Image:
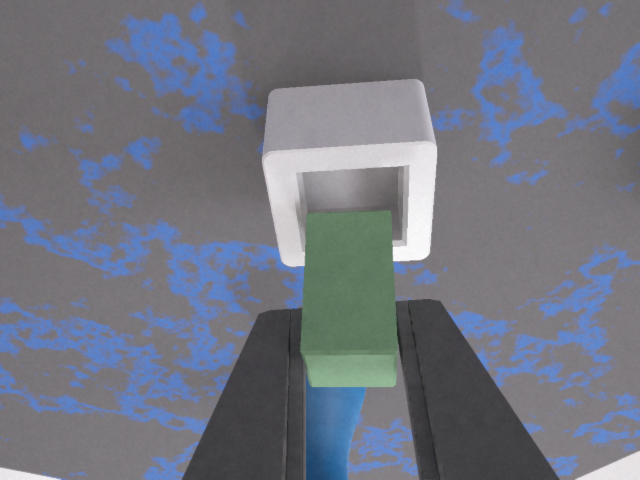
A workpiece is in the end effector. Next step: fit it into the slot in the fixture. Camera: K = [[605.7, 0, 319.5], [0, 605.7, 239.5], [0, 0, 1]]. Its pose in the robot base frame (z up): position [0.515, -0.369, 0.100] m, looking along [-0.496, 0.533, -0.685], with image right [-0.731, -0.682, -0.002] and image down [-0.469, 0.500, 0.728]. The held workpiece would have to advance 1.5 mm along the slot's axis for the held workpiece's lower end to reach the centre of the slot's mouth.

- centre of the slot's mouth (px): (352,211)
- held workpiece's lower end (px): (350,233)
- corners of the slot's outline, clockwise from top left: (295,176), (404,169), (402,243), (306,248)
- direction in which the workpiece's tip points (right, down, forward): [0.03, -0.83, 0.55]
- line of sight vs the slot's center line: 44°
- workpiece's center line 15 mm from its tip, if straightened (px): (353,296)
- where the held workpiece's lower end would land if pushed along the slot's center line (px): (350,227)
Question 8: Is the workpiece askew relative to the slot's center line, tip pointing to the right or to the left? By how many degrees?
2° right
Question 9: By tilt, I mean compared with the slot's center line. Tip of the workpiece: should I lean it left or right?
Left.
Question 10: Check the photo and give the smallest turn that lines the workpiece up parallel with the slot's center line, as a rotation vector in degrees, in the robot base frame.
[8, 6, 0]
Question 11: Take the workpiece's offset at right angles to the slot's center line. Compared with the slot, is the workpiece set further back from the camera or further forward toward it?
Further back
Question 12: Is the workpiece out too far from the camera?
Yes
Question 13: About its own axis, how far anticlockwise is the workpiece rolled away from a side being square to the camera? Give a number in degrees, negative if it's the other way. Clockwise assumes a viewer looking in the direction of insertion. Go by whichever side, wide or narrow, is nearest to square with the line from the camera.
2
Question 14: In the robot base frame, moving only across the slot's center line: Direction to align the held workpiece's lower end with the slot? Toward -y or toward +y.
-y
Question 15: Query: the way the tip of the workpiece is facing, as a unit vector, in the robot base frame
[0.10, -0.14, -0.99]
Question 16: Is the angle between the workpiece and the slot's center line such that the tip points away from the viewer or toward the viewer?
toward
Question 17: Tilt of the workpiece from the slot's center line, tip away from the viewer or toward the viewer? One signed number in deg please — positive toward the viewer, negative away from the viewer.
9
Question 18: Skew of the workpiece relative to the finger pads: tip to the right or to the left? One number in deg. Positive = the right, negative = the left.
4
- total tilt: 10°
